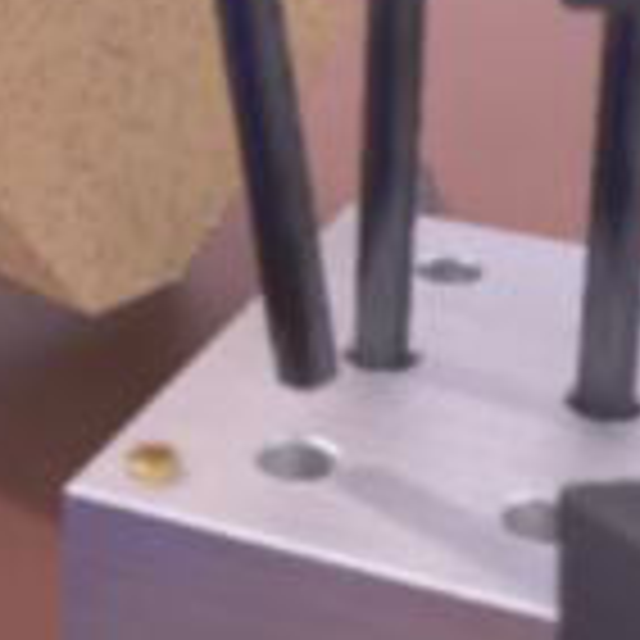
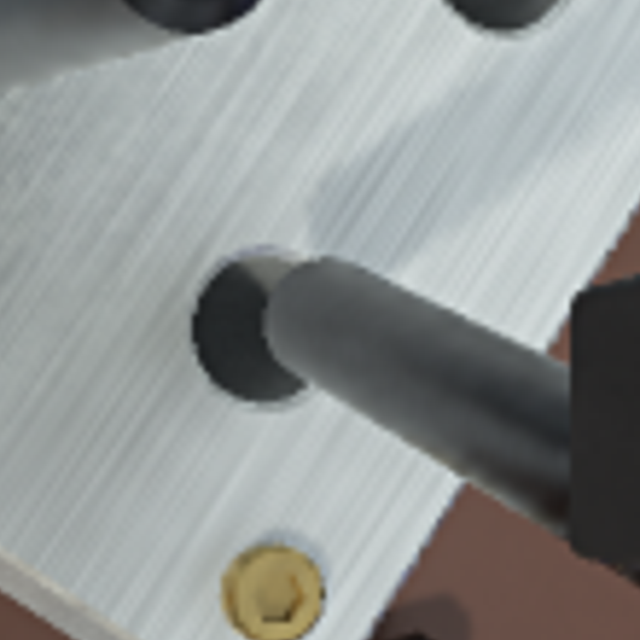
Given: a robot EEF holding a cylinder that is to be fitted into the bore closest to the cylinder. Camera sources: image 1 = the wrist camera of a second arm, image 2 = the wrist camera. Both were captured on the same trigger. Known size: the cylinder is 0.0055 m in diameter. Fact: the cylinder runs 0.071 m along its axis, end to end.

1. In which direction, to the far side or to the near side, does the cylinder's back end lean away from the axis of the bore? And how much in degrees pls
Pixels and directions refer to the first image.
near side, 3 deg
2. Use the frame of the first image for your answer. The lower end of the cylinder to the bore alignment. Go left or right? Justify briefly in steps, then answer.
Leading end at [308, 380], bore at [297, 457]
Gap along the axis ≈ 7.1 mm
Pushed straight in, it lands at [305, 457]
Its miss has a component of 8.3 px right
Scale that way ≈ 11.89 px/mm
Offset = 8.3 / 11.89 = 0.7 mm
=> left
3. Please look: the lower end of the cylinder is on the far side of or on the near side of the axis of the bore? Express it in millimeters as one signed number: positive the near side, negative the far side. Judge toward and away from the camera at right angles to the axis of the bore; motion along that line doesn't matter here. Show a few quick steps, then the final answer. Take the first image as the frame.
The first image: leading end at [308, 380], bore at [297, 457]
The second image: leading end at [317, 315], bore at [266, 329]
Let g be the gap along the axis, d the offset away from the first image's camera, and s the offset to the right in the first image
s ≈ 0.7 mm
In the first image it looks 6.3 mm out along the axis: 0.87 g + 0.5 d = 6.3
In the second image it looks 2.2 mm out along the axis: 0.32 g - 0.93 d + 0.18 s = 2.2
Solving: g = 7.1 mm, d = 0.2 mm
=> -0.2
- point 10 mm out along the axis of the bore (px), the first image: [301, 349]
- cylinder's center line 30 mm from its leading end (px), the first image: [255, 45]
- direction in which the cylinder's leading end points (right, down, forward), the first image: [0.15, 0.94, 0.30]
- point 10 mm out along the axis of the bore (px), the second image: [340, 332]
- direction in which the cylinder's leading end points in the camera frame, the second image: [-0.25, -0.18, 0.95]
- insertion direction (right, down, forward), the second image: [-0.24, 0.00, 0.97]
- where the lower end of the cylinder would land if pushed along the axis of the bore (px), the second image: [266, 314]
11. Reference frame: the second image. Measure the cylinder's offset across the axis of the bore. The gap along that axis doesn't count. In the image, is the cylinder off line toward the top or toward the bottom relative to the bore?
Toward the top
